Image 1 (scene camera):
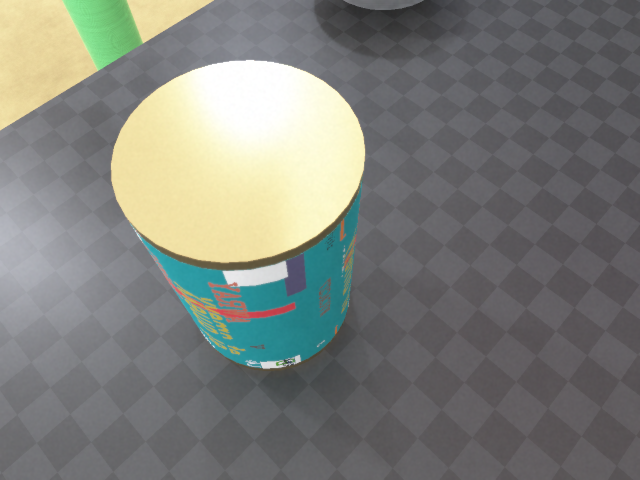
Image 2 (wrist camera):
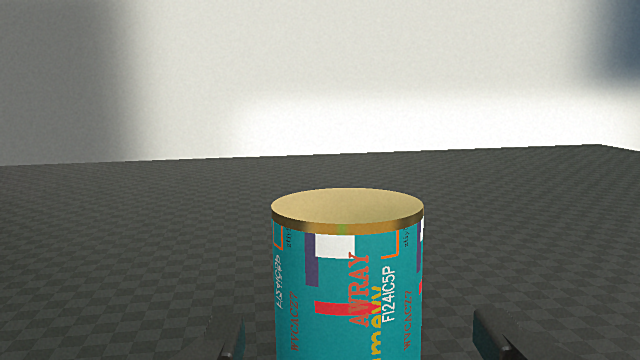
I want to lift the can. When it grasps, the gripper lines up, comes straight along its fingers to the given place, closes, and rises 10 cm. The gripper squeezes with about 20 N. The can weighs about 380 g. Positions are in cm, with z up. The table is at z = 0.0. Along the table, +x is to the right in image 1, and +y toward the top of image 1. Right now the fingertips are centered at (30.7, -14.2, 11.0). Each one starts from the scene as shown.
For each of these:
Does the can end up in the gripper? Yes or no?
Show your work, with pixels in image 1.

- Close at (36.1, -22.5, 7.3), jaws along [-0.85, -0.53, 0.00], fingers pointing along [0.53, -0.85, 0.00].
Open fingertips: (125, 195) and (259, 132)
Their height above the table: 7.3 cm
Way in: clear.
The fingers overlap it by 0.4 cm from their tips.
They meet a corner or a slope.
That's too steep for friction to hold.
Answer: No

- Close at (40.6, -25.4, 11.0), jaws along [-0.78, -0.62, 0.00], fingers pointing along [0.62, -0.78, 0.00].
Open fingertips: (230, 214) and (384, 116)
Their height above the table: 11.0 cm
Way in: a finger hits the can at (138, 106).
Answer: No
